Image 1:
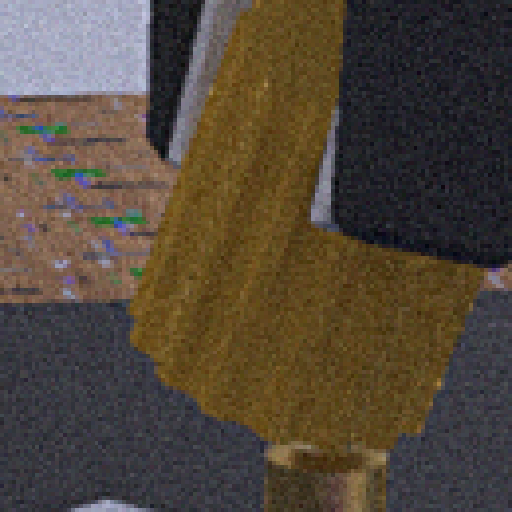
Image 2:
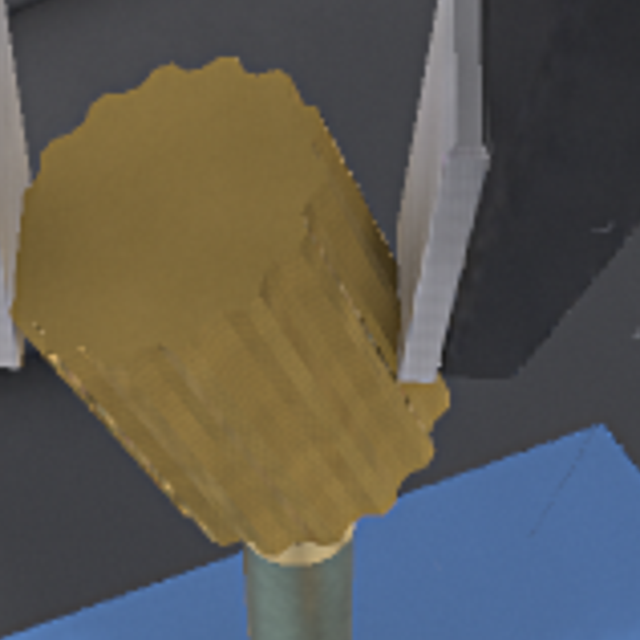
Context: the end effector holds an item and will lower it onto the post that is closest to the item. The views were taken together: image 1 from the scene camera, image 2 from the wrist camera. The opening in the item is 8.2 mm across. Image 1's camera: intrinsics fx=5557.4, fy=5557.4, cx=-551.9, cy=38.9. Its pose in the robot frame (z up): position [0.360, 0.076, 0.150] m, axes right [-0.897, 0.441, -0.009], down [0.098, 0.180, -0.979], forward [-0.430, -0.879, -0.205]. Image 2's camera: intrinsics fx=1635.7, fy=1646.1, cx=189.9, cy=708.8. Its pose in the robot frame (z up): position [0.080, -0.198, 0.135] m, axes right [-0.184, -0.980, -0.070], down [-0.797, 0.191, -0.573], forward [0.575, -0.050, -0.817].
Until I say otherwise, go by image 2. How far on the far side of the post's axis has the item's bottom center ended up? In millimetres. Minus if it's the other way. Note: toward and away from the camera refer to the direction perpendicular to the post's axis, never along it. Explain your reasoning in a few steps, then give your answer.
Image 2: bottom at (302, 419), post at (297, 511)
Image 1: bottom at (277, 361), post at (326, 439)
Let g be the gap along the axis, d the offset away from image 2's camera, and s the offset to the right in image 2
s ≈ 0.5 mm
In image 2 it looks 6.1 mm out along the axis: 0.67 g + 0.75 d = 6.1
In image 1 it looks 5.0 mm out along the axis: 0.96 g - 0.11 d + 0.25 s = 5.0
Solving: g = 5.5 mm, d = 3.3 mm
Answer: 3.3
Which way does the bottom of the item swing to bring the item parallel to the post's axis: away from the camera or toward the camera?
toward
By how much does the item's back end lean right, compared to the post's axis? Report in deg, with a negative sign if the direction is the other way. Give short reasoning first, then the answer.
Bottom at (302, 419)
20 mm back along its center line: (177, 236)
If it were straight, that would be at (297, 169)
The difference has a component of 121.9 px left
At about 17.37 px/mm, that's 121.9 / 17.37 = 7.0 mm
Its back end leans asin(7.0 / 20) = 20° that way, so its bottom points right
Answer: -20
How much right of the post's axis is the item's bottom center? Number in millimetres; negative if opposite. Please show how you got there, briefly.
Bottom at (302, 419), post at (297, 511)
Gap along the axis ≈ 5.4 mm
Pushed straight on, it lands at (303, 474)
Its miss has a component of 7.2 px right
Scale that way ≈ 14.37 px/mm
Offset = 7.2 / 14.37 = 0.5 mm
Answer: 0.5
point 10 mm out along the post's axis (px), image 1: (330, 291)
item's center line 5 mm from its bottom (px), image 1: (302, 299)
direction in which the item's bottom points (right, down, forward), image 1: [-0.25, 0.84, 0.48]
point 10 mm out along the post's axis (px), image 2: (294, 406)
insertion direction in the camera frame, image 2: [0.07, 0.57, 0.82]
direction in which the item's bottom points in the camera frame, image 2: [0.42, 0.38, 0.83]
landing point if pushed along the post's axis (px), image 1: (275, 441)
